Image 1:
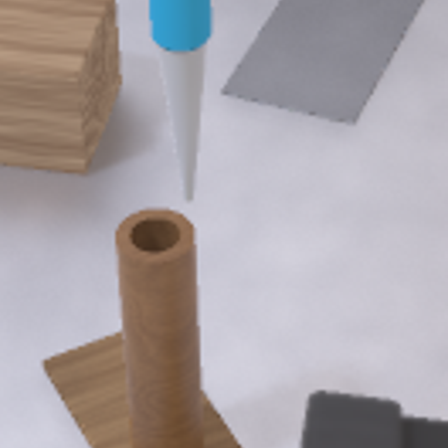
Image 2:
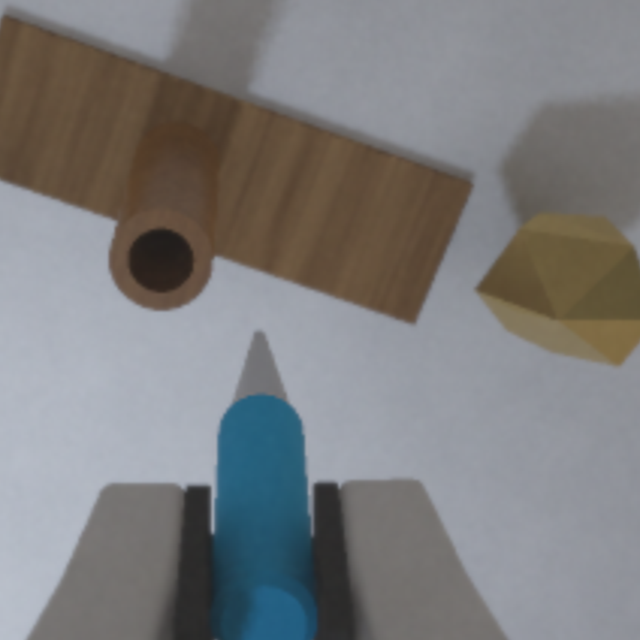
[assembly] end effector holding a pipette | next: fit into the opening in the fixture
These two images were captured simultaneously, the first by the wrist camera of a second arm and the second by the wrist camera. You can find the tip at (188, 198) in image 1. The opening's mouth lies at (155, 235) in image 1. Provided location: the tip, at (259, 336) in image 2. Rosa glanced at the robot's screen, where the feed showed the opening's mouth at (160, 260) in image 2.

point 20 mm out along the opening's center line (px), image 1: (150, 149)
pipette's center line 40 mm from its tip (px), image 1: (180, 2)
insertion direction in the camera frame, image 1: [0.05, 0.75, 0.66]
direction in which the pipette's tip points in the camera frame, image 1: [0.05, 0.75, 0.66]
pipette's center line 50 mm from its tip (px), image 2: (261, 489)
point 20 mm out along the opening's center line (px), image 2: (153, 304)
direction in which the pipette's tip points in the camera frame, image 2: [0.04, -0.37, 0.93]
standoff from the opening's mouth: 19.5 mm
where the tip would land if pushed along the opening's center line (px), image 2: (258, 291)
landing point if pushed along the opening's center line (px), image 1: (192, 282)
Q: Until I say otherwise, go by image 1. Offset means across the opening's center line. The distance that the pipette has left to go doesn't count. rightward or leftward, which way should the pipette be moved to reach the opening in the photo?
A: leftward
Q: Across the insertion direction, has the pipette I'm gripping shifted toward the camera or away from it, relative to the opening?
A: It has shifted toward the camera.
